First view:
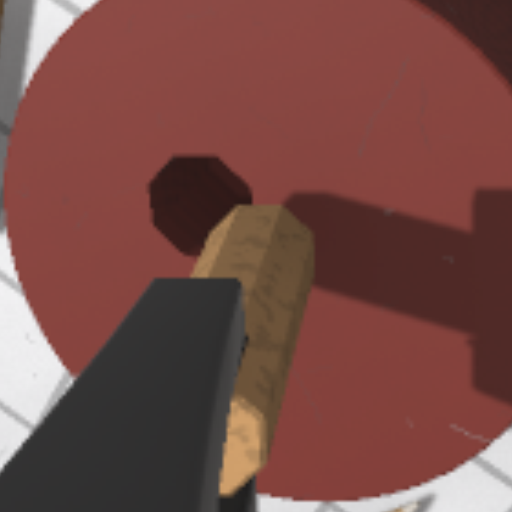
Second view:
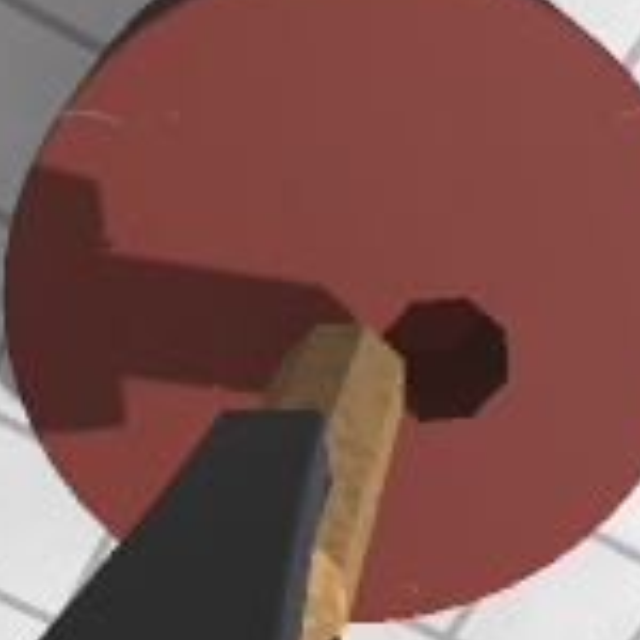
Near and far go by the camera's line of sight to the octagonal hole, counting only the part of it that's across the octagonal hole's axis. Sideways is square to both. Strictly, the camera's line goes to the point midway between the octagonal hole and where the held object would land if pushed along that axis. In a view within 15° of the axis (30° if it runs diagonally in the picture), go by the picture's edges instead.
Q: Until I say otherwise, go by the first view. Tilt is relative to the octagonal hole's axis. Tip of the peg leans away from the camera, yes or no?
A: Yes
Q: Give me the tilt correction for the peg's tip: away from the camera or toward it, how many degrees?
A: Toward the camera, 8°
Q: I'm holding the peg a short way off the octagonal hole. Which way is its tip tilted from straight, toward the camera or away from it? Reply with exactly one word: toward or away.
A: away
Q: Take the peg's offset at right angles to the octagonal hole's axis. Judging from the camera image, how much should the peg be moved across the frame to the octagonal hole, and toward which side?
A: 10.8 mm toward the left
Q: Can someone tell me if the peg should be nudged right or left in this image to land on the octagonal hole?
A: It should be nudged left.
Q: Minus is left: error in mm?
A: 10.8 mm
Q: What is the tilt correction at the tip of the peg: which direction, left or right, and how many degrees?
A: Right, 7°
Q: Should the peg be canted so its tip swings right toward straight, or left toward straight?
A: Right
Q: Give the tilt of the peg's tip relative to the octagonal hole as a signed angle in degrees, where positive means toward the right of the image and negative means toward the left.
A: -7°
